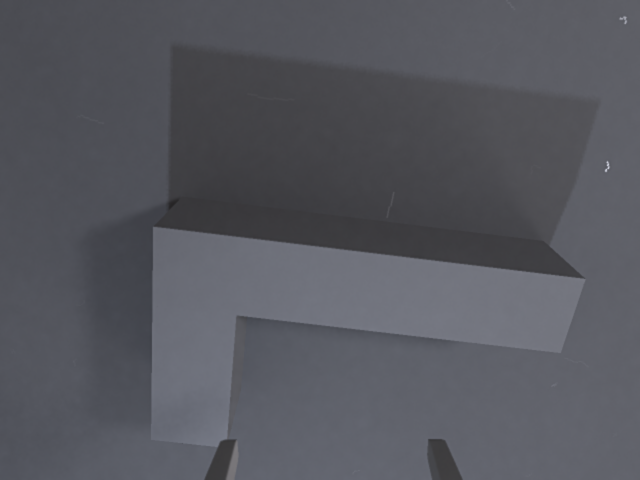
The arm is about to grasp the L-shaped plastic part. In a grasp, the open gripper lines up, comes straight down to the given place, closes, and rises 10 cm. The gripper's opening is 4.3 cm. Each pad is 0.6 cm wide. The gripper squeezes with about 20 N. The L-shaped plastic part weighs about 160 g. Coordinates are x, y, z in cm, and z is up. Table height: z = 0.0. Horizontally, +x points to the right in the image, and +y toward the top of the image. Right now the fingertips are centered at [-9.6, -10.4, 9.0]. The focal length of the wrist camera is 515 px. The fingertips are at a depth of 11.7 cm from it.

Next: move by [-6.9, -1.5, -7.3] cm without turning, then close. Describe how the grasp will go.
A finger hits the L-shaped plastic part on the way in.

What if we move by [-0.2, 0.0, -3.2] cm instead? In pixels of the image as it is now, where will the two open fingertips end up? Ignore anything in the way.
[249, 366] and [400, 365]

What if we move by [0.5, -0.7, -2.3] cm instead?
[271, 405] and [429, 405]

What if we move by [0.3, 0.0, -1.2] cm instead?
[259, 411] and [432, 410]

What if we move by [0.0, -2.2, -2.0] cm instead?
[254, 456] and [408, 456]

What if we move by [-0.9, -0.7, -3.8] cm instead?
[231, 374] and [373, 373]
